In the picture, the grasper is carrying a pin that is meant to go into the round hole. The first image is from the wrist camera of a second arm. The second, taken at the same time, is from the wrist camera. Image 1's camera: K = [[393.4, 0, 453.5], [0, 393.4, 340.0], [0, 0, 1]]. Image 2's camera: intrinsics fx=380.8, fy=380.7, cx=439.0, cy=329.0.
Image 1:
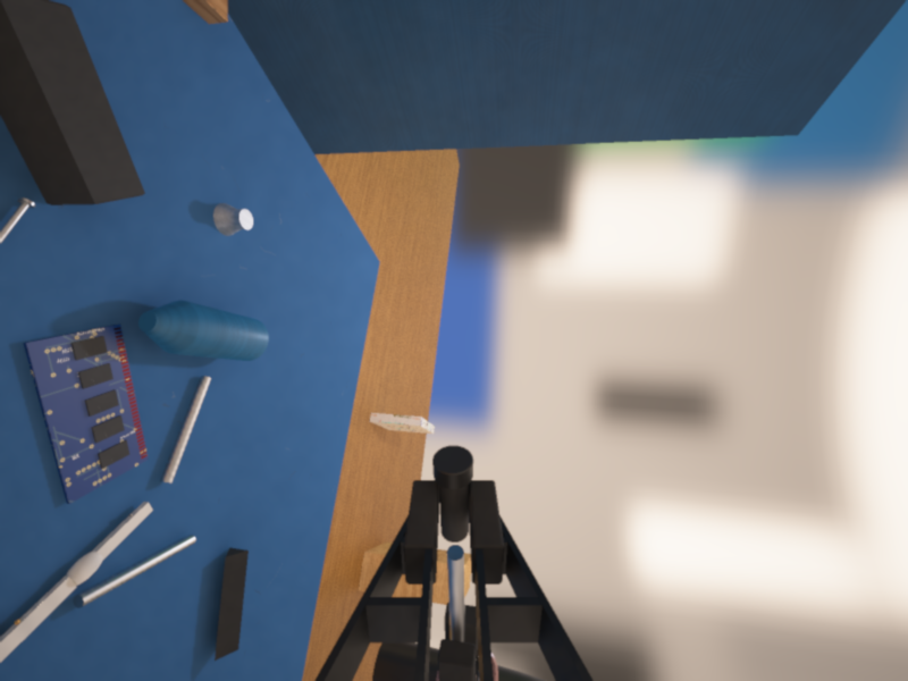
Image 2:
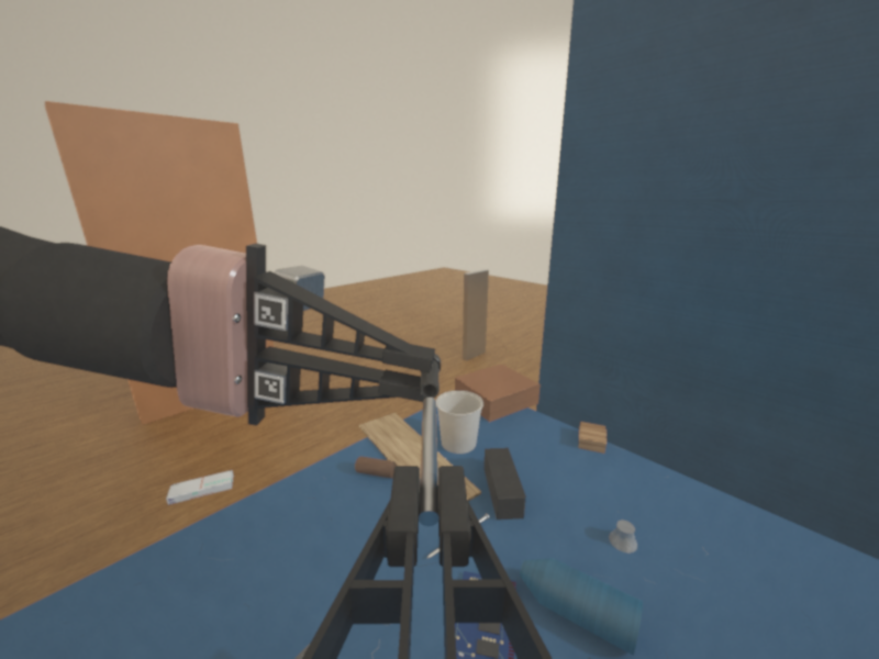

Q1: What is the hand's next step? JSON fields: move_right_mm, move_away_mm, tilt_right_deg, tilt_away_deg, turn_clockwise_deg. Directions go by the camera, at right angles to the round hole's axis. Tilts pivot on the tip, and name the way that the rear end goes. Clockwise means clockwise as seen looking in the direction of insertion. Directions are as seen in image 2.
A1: {"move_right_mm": 0.1, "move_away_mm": 0.1, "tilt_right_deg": 0, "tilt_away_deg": 0, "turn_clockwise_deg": 0}
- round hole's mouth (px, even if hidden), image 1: (454, 530)
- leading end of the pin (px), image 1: (455, 552)
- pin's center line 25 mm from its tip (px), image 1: (456, 594)
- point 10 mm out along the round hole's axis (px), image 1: (455, 549)
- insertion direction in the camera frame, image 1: [-0.02, -0.89, -0.45]
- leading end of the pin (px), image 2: (429, 403)
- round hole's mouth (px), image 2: (429, 390)
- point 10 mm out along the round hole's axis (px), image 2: (429, 401)
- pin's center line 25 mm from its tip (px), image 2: (429, 436)
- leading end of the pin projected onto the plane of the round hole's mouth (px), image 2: (429, 390)
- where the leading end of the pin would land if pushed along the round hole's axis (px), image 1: (454, 530)
